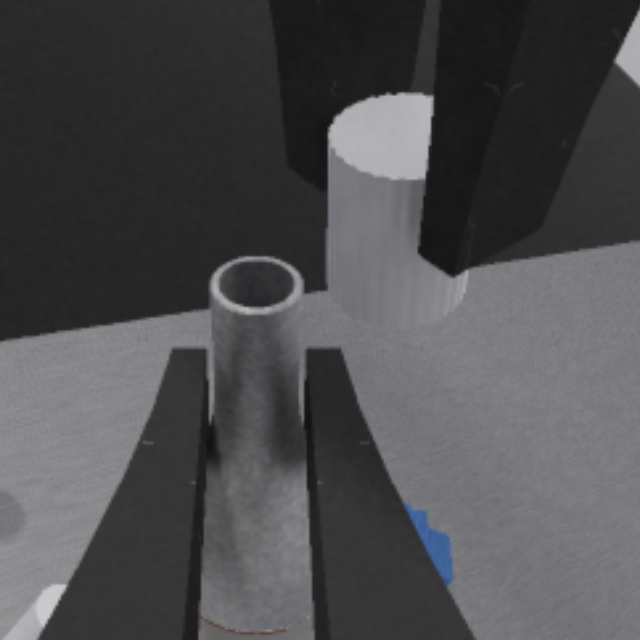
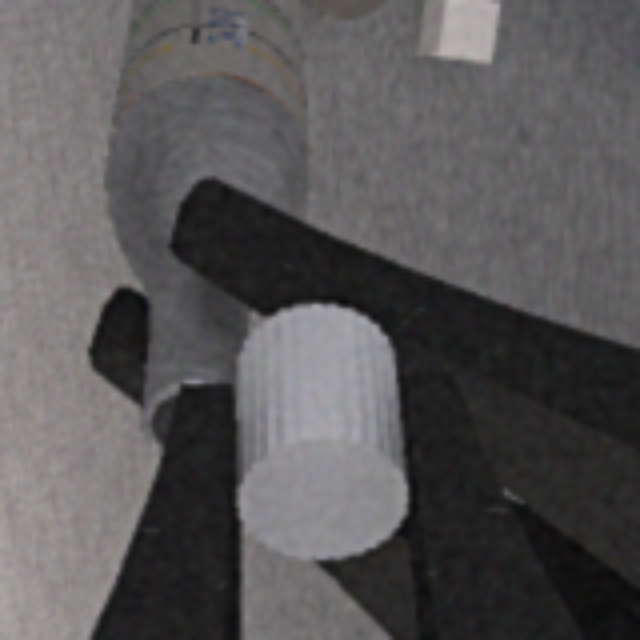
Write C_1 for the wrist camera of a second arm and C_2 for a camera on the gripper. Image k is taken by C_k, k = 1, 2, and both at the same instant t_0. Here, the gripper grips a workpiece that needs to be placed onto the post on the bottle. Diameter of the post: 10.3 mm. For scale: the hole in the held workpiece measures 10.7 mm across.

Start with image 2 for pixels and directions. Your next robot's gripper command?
Tilt the workpiece's tail end 3° nearer to the camera, pivoting on its leading end. Shift the workpiece 12 mm to the left and 10 mm further from the camera. Then push it straight on.
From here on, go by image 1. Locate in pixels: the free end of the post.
(256, 283)
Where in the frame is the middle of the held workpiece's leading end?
(395, 281)
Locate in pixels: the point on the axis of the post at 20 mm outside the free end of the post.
(256, 118)
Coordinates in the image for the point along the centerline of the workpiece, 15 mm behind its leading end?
(405, 158)
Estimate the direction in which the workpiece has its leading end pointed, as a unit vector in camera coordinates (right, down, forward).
[0.05, 0.68, 0.73]
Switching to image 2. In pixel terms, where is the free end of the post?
(194, 425)
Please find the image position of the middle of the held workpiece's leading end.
(316, 366)
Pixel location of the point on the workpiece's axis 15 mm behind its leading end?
(322, 479)
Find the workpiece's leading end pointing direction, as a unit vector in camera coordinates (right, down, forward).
[-0.03, -0.68, 0.74]
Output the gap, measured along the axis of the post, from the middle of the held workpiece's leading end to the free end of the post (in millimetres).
3 mm
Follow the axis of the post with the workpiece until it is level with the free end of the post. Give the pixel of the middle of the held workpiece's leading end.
(315, 344)
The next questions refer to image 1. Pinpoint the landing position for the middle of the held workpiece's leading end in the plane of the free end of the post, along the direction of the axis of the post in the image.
(392, 306)
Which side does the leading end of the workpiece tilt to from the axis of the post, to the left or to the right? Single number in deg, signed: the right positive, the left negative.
2
